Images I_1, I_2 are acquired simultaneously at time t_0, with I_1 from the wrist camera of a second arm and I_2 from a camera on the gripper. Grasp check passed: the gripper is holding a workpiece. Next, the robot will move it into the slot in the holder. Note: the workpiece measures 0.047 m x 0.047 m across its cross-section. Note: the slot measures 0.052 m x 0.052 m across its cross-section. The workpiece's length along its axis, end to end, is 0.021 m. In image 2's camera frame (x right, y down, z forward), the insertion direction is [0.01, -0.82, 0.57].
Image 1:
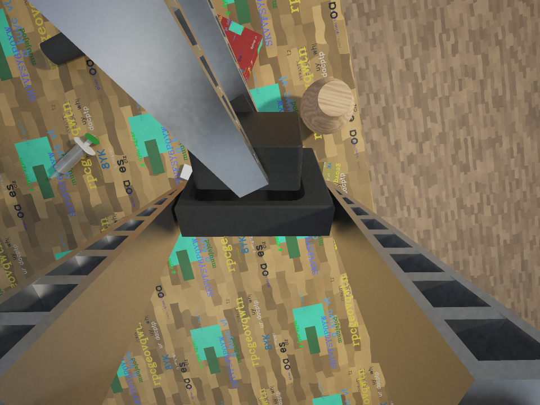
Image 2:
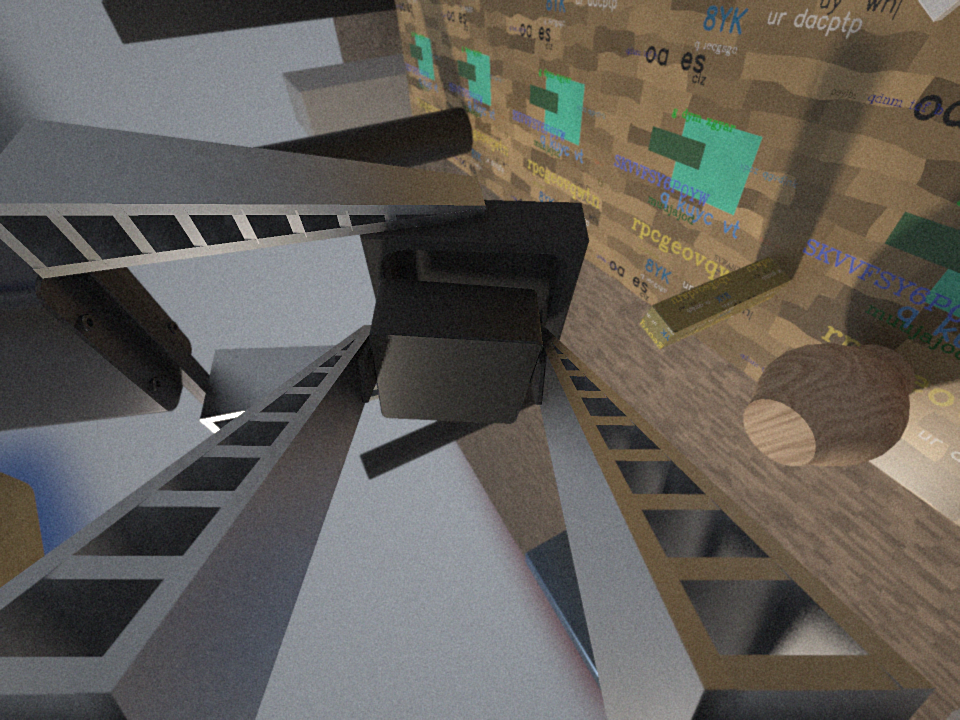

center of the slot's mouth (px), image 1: (249, 171)
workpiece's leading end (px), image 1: (252, 166)
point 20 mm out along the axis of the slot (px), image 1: (248, 136)
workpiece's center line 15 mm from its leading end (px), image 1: (251, 138)
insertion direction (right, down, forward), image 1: [-0.01, 0.80, 0.59]
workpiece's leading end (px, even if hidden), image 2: (455, 333)
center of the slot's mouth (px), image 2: (473, 314)
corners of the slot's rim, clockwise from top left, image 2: (386, 254), (563, 259), (538, 359), (405, 356)
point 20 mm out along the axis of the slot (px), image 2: (472, 363)
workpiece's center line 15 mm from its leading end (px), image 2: (453, 369)
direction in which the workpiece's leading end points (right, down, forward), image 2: [0.00, -0.81, 0.59]
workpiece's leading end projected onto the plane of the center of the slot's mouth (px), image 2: (455, 318)
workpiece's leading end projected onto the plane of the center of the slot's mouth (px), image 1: (253, 176)
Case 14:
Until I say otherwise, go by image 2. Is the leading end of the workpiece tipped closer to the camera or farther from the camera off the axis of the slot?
farther
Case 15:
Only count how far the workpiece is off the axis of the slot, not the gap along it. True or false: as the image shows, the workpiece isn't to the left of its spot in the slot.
False
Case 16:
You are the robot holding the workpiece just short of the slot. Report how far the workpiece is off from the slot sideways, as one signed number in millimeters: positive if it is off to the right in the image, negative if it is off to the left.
-6.1 mm
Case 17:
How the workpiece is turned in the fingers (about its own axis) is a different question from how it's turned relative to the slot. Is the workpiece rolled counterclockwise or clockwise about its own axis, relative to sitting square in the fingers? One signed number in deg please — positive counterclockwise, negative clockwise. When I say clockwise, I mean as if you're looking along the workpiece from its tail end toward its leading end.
-4
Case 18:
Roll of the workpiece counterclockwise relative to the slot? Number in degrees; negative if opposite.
-4
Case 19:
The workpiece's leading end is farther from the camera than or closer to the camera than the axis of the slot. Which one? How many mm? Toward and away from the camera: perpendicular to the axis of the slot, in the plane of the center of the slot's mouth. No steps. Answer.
2.4 mm farther
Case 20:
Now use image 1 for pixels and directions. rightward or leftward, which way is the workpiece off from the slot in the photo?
rightward
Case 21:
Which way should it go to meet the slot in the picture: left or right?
Left
